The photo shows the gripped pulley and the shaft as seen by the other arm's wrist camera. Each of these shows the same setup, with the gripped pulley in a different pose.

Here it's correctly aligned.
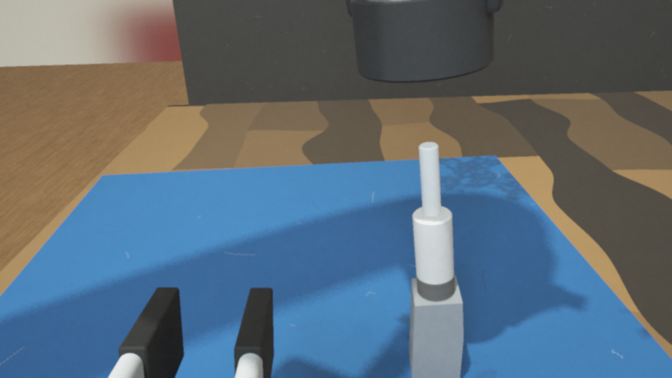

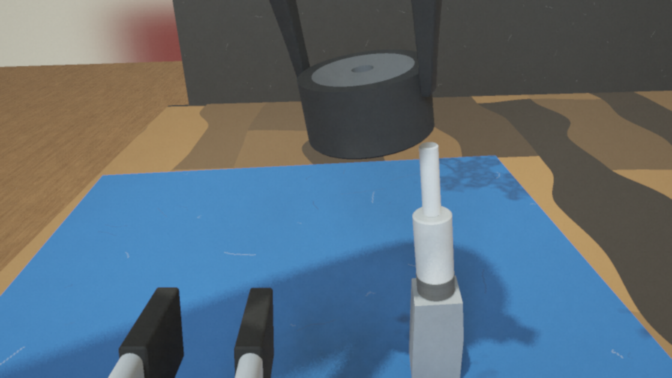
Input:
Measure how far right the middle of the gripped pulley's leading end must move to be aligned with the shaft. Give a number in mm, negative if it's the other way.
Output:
18.8
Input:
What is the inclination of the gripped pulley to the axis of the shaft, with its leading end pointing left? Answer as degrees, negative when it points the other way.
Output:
-2
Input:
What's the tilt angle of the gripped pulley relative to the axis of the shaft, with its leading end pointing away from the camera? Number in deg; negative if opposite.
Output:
3
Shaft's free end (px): (428, 145)

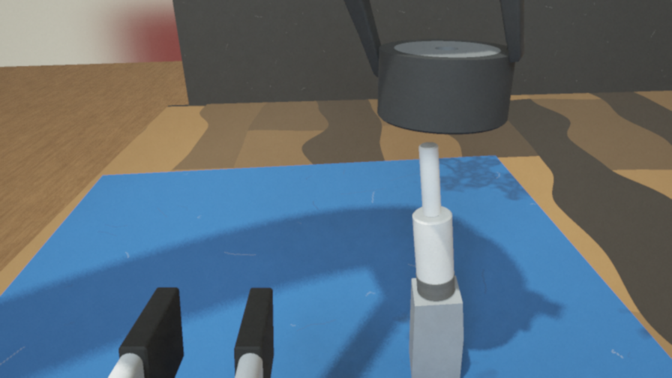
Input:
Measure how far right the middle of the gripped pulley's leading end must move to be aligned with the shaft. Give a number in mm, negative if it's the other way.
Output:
-4.6
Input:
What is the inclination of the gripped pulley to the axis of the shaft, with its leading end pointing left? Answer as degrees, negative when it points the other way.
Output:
7
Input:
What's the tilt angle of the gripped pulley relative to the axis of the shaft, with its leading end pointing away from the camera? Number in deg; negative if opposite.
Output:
-3
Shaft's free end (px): (428, 145)
